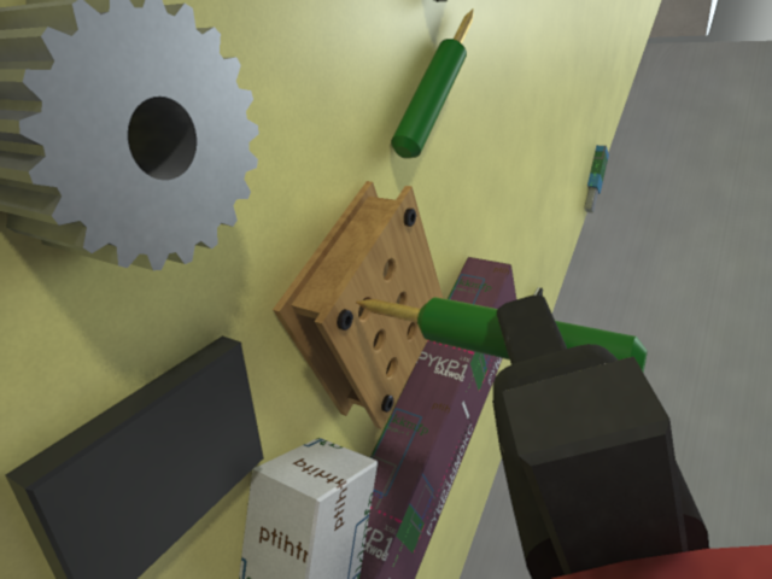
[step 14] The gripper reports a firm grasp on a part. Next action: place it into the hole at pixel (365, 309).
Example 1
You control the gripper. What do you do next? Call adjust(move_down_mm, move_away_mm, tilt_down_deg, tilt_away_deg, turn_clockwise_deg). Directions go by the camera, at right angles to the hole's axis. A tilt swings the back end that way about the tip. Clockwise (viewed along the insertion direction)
adjust(1.1, 8.0, 1, 2, 0)
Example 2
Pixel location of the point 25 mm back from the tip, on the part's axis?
[459, 324]
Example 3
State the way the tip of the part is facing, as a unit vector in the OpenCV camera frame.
[-0.85, -0.16, 0.50]
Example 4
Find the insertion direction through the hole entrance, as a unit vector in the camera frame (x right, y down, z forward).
[-0.86, -0.19, 0.48]
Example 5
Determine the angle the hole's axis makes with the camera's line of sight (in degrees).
60 deg
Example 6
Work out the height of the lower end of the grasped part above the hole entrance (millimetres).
1.9 mm
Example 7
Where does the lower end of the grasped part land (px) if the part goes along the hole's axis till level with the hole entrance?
[349, 300]
